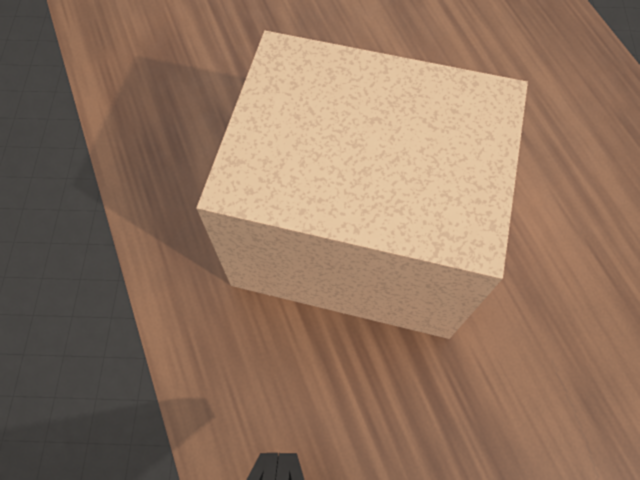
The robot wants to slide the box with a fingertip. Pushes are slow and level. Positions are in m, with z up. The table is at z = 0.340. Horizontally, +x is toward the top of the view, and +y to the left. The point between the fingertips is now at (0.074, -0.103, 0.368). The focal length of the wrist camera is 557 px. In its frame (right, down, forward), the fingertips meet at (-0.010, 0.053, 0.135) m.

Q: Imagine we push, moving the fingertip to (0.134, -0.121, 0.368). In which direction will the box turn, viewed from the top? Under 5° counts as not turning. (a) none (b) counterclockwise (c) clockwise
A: a
